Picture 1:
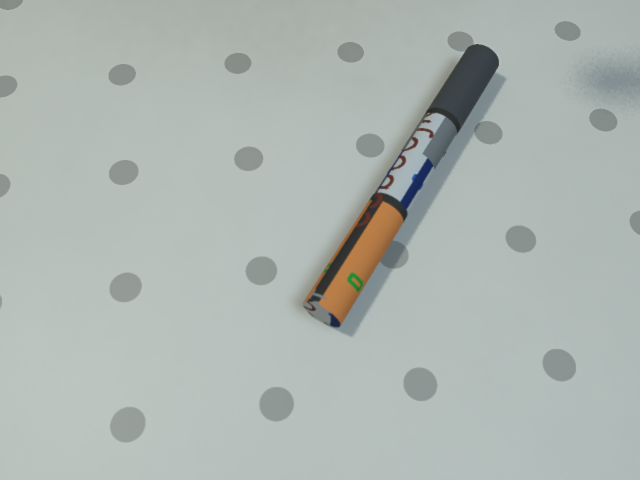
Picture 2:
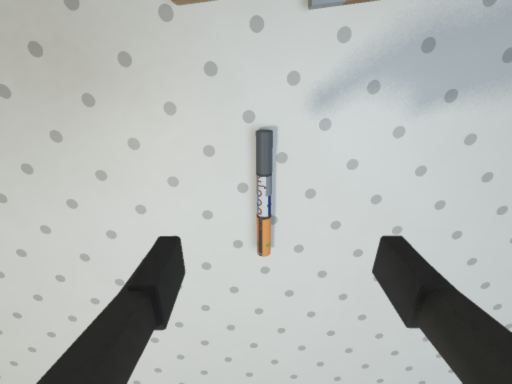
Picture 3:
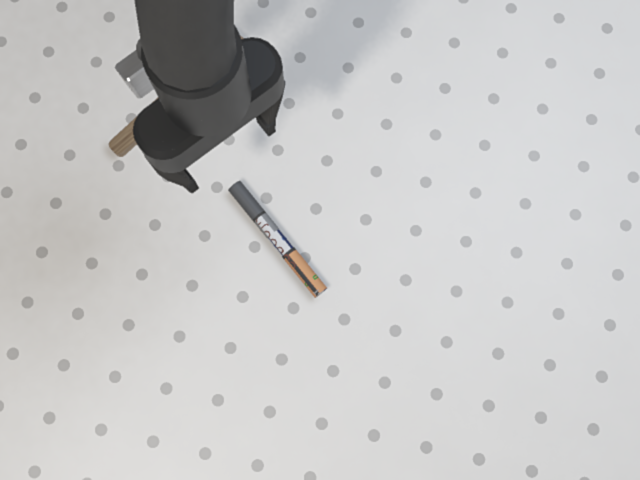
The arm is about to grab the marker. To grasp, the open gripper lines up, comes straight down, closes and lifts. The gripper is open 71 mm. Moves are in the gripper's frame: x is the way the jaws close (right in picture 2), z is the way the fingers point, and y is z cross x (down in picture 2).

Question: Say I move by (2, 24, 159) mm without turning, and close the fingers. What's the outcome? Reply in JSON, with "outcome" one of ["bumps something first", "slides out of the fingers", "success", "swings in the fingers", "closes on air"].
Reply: {"outcome": "success"}

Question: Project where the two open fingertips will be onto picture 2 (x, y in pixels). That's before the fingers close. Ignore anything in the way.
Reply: (229, 171) and (299, 171)

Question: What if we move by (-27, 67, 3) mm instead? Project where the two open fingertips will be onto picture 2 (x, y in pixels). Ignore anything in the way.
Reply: (145, 361) and (289, 360)

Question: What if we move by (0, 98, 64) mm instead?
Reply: (220, 302) and (311, 302)

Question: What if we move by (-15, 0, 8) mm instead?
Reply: (150, 242) and (329, 242)

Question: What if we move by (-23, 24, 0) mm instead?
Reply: (133, 302) and (307, 301)

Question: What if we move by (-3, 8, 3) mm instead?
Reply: (181, 267) and (360, 266)

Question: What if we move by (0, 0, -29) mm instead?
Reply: (154, 329) and (426, 326)

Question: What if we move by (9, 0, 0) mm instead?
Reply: (208, 254) and (399, 253)

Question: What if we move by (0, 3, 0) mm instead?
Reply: (184, 261) and (373, 260)
